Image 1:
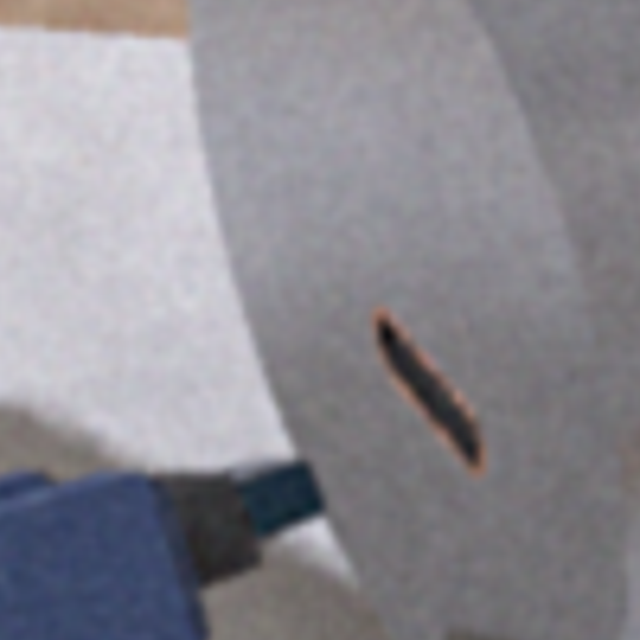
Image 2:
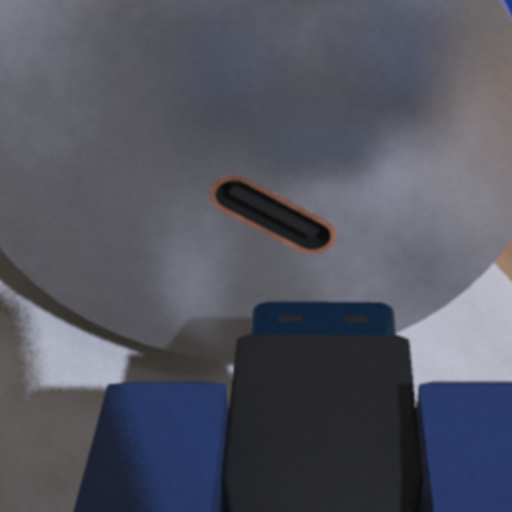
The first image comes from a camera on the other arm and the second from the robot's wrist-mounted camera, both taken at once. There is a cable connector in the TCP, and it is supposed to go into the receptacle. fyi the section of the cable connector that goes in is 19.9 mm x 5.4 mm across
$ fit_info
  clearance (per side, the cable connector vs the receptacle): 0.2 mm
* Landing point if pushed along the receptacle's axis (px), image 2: (320, 231)
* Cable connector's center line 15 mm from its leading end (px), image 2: (322, 407)
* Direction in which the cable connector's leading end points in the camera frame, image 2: [0.01, -0.60, 0.80]
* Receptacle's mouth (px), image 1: (428, 390)
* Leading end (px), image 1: (288, 486)
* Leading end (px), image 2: (323, 313)
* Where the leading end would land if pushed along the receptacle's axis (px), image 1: (468, 424)

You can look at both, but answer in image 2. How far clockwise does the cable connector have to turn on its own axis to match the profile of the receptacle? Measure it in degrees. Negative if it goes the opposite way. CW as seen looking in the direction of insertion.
36

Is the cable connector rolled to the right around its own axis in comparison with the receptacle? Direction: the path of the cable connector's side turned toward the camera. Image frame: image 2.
No
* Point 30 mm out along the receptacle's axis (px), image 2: (268, 375)
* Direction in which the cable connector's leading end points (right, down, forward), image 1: [0.89, -0.36, 0.27]

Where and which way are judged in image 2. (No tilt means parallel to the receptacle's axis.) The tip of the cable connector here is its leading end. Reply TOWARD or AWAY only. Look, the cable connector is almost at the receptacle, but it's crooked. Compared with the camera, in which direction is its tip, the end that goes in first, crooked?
TOWARD

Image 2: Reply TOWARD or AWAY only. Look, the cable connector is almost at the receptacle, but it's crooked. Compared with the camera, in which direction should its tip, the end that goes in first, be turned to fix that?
AWAY

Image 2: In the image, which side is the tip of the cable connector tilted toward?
Right

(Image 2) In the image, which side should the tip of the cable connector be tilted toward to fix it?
Left
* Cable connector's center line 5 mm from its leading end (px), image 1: (234, 507)
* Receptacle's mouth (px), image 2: (274, 216)
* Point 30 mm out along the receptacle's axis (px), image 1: (113, 498)

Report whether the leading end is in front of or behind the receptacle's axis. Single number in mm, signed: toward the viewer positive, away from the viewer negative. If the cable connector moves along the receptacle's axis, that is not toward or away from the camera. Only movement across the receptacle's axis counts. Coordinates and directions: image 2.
-3.1

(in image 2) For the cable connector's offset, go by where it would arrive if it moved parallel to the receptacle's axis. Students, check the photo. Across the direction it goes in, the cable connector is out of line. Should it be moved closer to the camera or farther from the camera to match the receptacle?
Closer

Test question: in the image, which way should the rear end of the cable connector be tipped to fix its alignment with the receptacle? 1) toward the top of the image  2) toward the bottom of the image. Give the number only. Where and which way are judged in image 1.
1

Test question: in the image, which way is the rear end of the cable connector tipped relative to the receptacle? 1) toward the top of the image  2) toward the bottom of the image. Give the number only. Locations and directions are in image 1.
2
